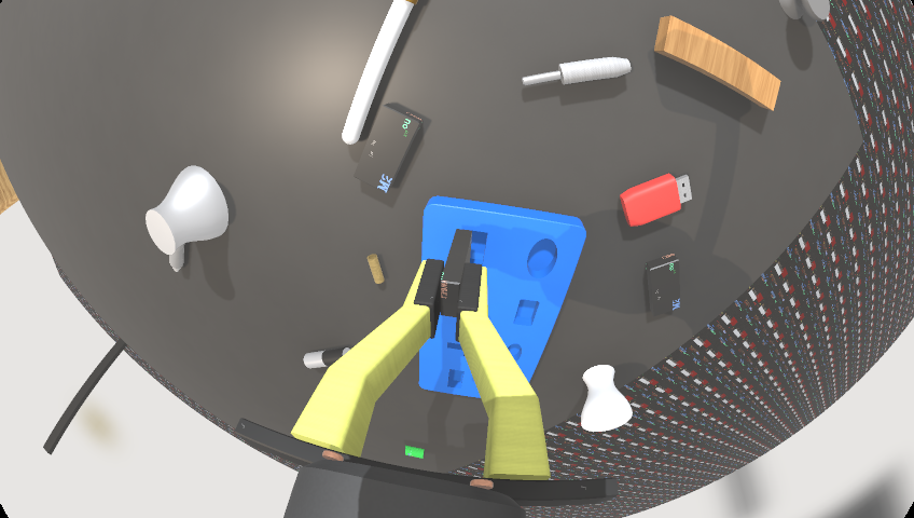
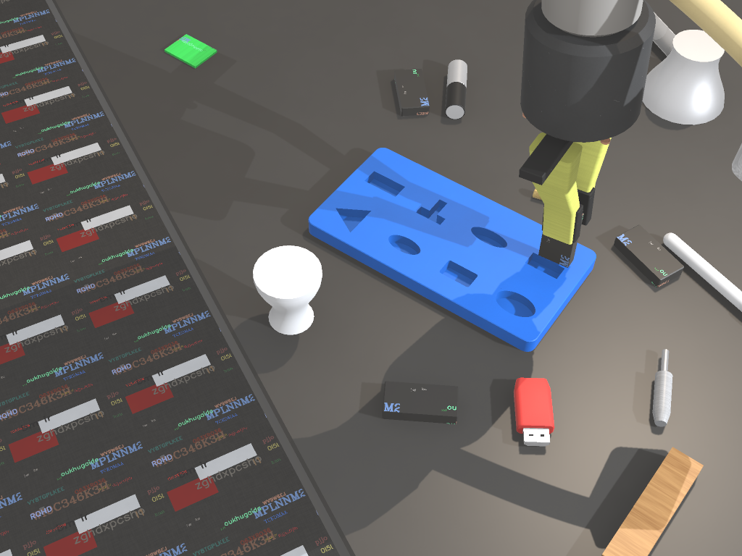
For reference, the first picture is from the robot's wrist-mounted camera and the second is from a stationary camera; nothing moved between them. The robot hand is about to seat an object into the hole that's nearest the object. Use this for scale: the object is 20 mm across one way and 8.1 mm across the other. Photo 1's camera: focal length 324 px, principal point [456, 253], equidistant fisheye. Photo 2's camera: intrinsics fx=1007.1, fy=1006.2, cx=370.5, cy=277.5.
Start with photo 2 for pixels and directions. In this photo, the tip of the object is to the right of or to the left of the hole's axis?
right
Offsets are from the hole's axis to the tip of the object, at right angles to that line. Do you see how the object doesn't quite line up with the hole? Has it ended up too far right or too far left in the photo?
It's ended up too far right.
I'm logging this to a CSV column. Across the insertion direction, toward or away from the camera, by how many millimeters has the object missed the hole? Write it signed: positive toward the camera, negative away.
-4.9
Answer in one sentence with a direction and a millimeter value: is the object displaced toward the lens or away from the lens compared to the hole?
It is displaced 4.9 mm away from the lens.
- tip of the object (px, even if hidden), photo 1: [463, 245]
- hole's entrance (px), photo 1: [475, 249]
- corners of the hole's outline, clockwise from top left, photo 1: [468, 229], [487, 232], [482, 267], [463, 264]
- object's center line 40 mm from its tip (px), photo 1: [450, 297]
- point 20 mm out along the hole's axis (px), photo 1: [472, 271]
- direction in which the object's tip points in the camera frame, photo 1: [0.16, -0.56, 0.81]
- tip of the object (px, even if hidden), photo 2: [555, 258]
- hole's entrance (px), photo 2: [544, 265]
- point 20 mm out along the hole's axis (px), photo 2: [549, 244]
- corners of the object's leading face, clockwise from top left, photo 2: [544, 248], [572, 260], [567, 267], [539, 255]
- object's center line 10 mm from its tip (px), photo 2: [557, 247]
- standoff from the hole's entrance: 3.5 mm
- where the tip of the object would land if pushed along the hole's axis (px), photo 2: [554, 261]
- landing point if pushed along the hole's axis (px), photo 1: [464, 242]
